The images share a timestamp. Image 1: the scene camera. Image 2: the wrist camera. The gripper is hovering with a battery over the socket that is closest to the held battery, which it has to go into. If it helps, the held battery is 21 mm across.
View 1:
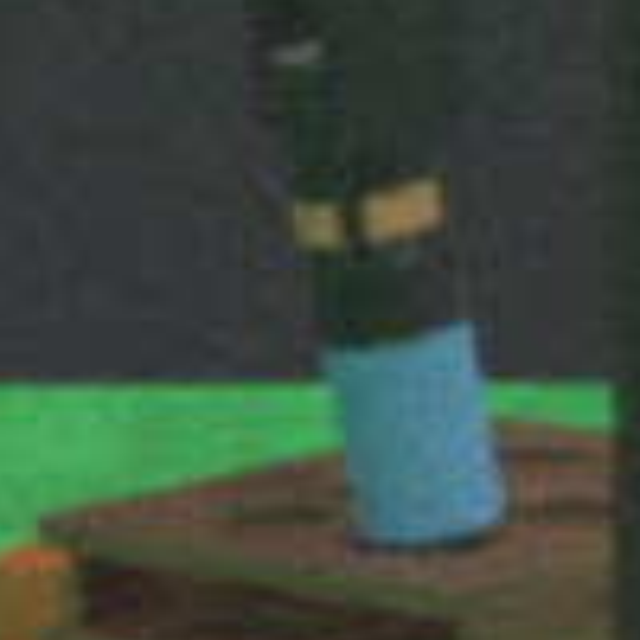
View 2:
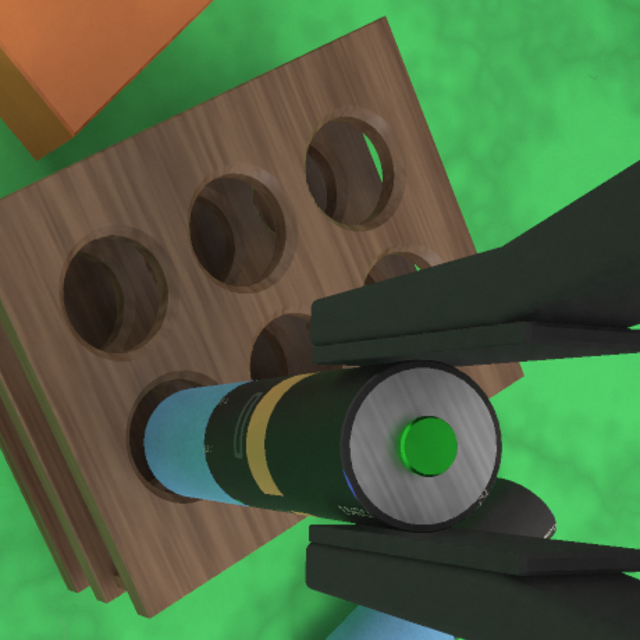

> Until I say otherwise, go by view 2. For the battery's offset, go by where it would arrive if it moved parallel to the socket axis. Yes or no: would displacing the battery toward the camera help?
Yes
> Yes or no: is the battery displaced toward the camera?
No
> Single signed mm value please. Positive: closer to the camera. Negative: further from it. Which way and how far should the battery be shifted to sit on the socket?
1.2
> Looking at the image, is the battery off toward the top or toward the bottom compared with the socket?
It's off toward the bottom of the image.
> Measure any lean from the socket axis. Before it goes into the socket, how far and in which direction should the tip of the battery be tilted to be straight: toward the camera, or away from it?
11° toward the camera
